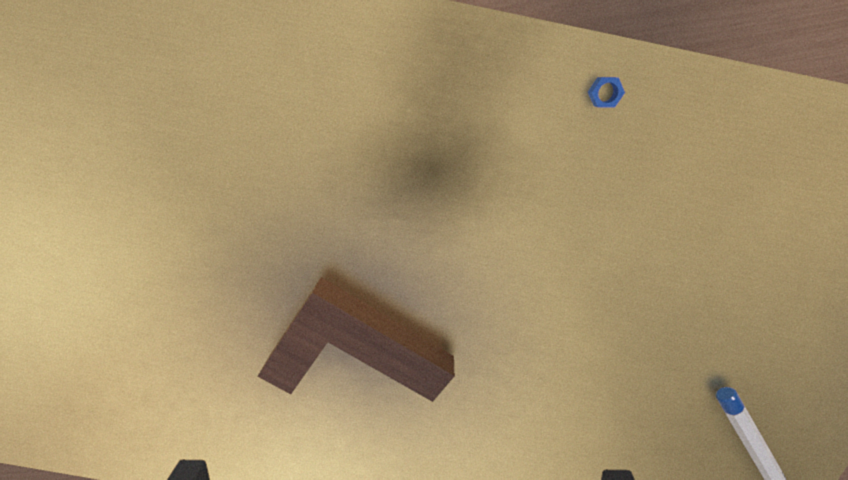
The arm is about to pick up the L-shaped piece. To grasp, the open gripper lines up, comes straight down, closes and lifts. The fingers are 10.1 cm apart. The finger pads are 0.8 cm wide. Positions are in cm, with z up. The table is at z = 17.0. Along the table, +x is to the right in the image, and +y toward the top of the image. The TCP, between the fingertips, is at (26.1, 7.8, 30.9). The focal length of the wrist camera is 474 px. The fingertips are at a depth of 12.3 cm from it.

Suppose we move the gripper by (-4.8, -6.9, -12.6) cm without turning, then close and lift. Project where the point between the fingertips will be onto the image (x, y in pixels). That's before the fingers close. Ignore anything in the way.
(336, 383)

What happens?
A finger hits the L-shaped piece on the way in.

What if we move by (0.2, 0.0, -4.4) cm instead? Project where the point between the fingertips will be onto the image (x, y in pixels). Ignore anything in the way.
(417, 374)

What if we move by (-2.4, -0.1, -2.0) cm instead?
(328, 424)
